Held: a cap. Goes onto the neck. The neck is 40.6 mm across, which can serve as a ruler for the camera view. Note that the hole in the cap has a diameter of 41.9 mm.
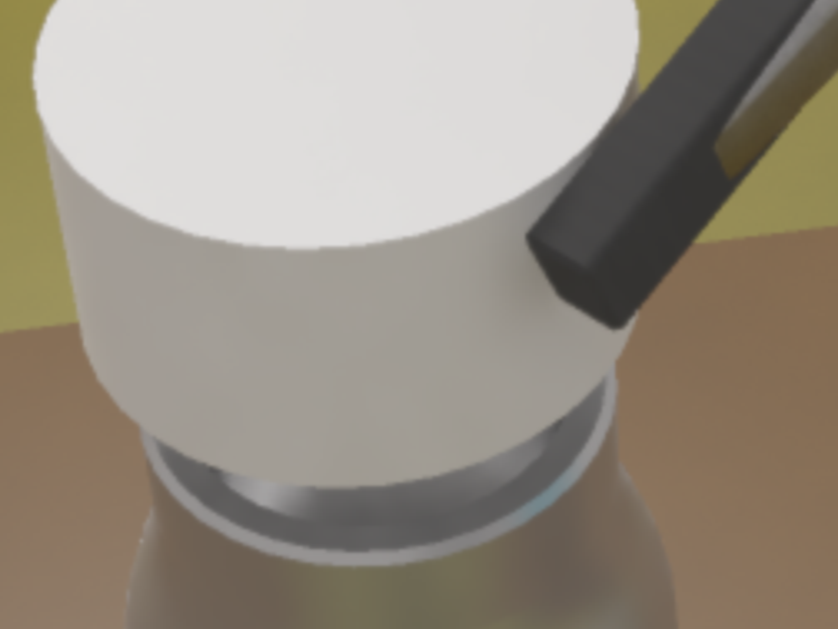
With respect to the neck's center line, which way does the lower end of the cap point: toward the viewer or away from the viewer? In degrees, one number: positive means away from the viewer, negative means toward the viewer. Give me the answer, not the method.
0.0
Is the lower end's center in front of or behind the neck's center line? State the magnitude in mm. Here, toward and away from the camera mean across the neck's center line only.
0.1 mm in front
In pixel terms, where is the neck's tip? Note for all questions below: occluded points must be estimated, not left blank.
(374, 380)
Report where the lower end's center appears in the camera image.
(358, 284)
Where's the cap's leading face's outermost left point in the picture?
(80, 313)
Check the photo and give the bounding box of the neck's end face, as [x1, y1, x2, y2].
[147, 225, 605, 551]
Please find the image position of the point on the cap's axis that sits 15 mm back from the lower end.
(344, 145)
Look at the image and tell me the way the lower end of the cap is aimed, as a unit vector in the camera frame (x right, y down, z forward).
[0.11, 0.69, 0.72]
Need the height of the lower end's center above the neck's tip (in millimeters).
11.3
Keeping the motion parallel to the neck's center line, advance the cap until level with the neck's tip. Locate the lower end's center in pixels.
(368, 382)
